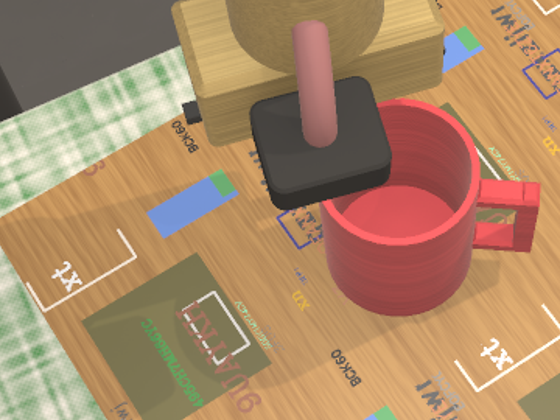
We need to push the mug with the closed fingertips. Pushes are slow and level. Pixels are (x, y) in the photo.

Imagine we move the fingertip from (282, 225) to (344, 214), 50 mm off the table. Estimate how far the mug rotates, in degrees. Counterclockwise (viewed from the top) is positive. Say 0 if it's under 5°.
0
